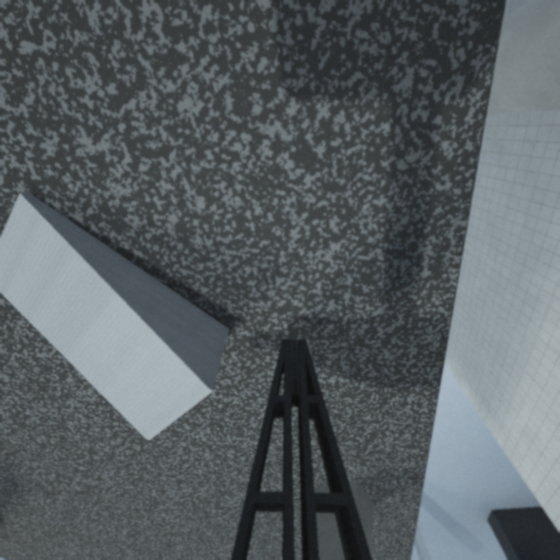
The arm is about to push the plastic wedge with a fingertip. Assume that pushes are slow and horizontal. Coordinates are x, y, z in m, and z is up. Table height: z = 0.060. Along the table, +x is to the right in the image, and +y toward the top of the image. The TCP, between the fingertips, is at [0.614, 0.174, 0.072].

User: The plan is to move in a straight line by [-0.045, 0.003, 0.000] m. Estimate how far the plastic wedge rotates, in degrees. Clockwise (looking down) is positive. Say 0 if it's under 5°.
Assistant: 0
